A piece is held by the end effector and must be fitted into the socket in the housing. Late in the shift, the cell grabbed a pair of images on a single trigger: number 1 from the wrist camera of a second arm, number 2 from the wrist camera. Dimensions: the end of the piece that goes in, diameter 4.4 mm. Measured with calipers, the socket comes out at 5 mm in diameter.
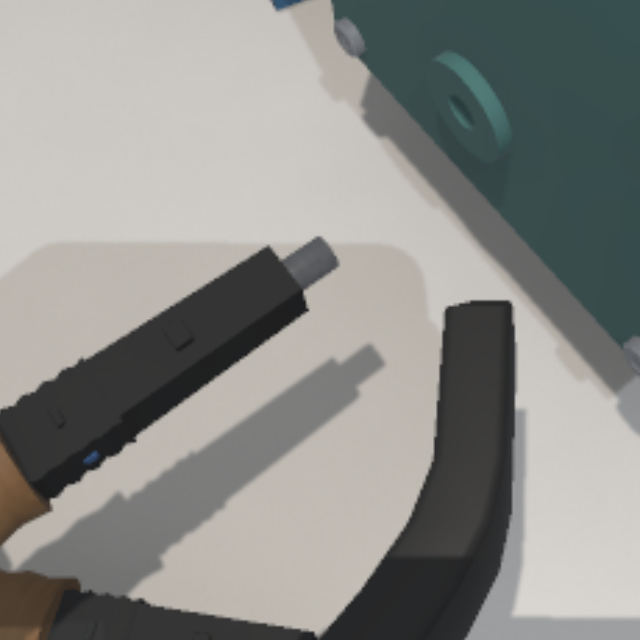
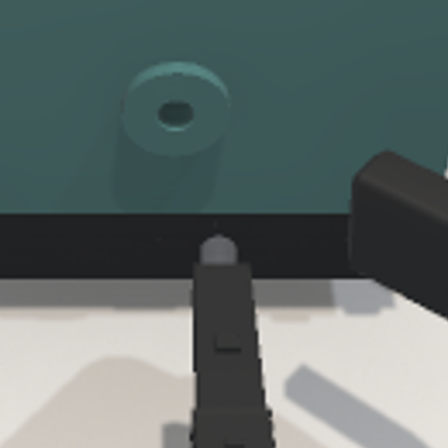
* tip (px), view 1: (328, 250)
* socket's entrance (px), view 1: (461, 112)
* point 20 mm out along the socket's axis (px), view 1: (327, 199)
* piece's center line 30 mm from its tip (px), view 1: (88, 413)
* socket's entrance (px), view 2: (175, 115)
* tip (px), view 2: (218, 247)
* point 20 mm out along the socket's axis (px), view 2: (180, 218)
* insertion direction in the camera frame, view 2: [0.00, -0.75, 0.66]
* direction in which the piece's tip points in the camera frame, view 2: [0.00, -0.75, 0.66]
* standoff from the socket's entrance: 23.3 mm
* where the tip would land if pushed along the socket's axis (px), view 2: (209, 126)
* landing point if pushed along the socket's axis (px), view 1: (484, 145)

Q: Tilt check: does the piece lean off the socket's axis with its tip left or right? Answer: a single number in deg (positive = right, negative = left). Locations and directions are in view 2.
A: 0

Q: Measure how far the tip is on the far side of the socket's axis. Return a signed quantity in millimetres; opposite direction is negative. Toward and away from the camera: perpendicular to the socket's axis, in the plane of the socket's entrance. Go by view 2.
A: 2.4

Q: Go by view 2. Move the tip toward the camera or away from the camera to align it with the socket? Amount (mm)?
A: toward, 2.4 mm
